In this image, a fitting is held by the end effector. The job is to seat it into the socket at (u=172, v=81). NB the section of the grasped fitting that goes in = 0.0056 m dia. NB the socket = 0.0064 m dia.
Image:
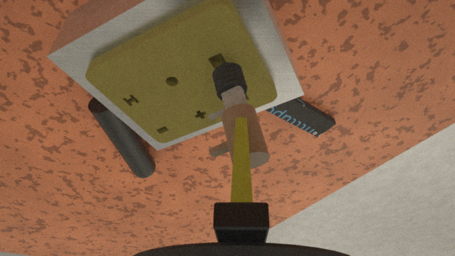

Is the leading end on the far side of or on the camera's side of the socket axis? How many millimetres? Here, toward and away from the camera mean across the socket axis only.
Camera's side, 12.9 mm
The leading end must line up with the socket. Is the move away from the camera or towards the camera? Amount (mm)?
Away, 12.9 mm
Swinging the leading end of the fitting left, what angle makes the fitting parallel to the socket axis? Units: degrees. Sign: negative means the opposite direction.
-9
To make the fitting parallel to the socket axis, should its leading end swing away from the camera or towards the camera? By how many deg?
Away, 8 degrees
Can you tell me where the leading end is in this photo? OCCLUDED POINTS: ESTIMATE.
(225, 65)
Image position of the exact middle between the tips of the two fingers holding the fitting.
(241, 132)
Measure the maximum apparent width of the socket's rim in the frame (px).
12 px
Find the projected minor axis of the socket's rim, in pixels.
9 px
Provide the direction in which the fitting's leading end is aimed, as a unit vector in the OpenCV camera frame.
[-0.20, -0.83, 0.52]
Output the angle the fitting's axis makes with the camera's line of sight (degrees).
48 degrees
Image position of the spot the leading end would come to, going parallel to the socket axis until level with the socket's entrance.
(224, 62)
